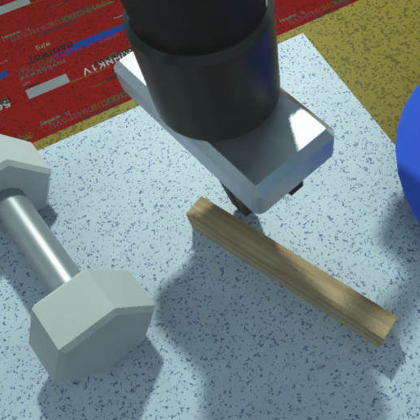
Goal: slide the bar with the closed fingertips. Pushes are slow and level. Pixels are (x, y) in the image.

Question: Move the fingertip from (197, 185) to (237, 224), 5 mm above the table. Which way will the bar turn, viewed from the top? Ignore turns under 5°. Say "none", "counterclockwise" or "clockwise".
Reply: none
